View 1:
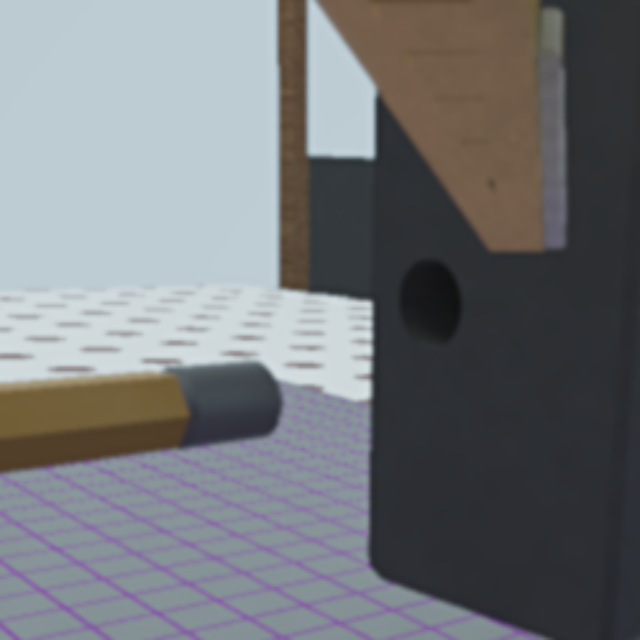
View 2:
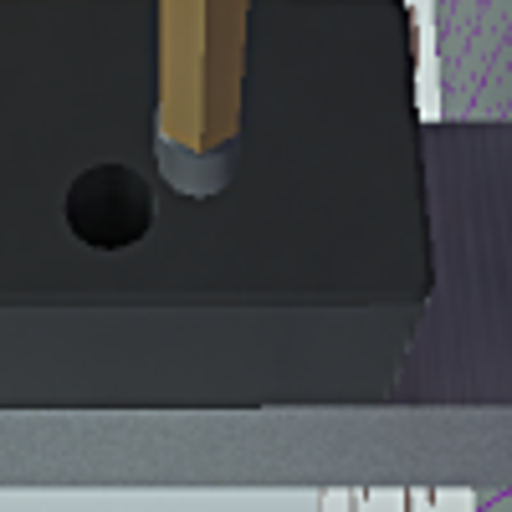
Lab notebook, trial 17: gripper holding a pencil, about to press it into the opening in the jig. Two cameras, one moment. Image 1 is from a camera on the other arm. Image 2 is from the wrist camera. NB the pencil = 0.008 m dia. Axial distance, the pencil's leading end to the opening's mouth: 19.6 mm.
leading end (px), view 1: (265, 398)
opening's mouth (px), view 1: (429, 303)
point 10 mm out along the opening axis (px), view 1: (360, 306)
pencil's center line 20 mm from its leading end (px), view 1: (75, 419)
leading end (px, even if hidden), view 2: (198, 161)
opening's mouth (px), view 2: (110, 206)
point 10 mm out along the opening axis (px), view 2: (107, 169)
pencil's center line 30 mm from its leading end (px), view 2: (202, 17)
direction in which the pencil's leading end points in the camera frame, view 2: [0.01, 0.56, 0.83]
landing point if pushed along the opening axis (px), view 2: (196, 234)
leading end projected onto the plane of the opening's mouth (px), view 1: (407, 382)
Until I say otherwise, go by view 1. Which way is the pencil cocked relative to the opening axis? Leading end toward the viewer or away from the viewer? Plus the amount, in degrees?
0°
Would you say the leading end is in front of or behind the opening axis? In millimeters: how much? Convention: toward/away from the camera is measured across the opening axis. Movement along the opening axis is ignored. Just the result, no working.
behind, 4.8 mm
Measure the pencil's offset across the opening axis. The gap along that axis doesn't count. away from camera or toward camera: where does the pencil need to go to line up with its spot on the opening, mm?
toward camera, 4.8 mm
